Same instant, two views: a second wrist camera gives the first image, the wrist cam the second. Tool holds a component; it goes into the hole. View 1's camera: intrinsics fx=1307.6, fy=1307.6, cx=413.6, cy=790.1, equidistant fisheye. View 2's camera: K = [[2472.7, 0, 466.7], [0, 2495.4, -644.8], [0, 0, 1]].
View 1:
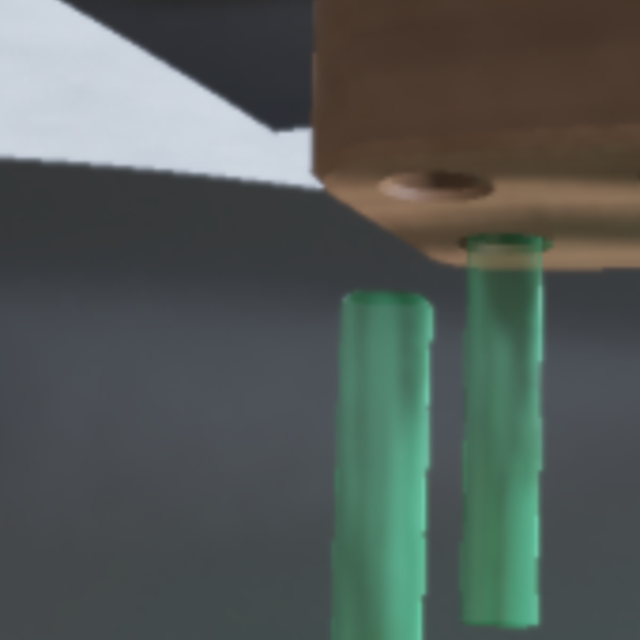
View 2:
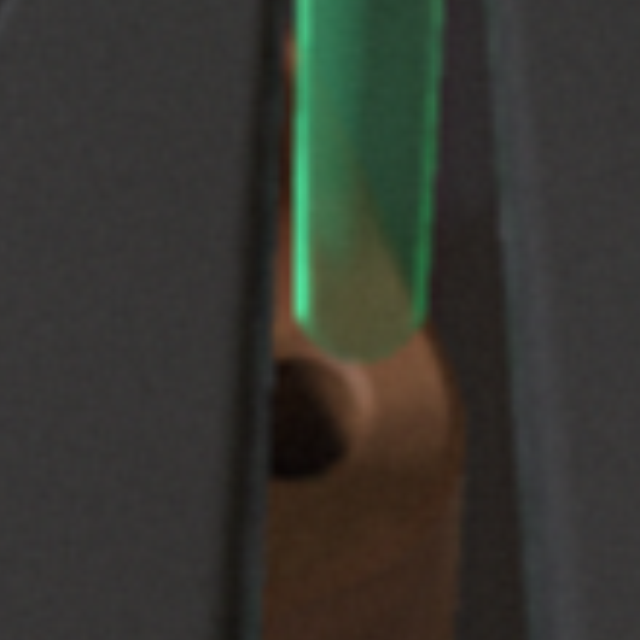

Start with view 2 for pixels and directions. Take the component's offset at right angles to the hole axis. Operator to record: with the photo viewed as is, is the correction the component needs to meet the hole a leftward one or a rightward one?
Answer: Leftward
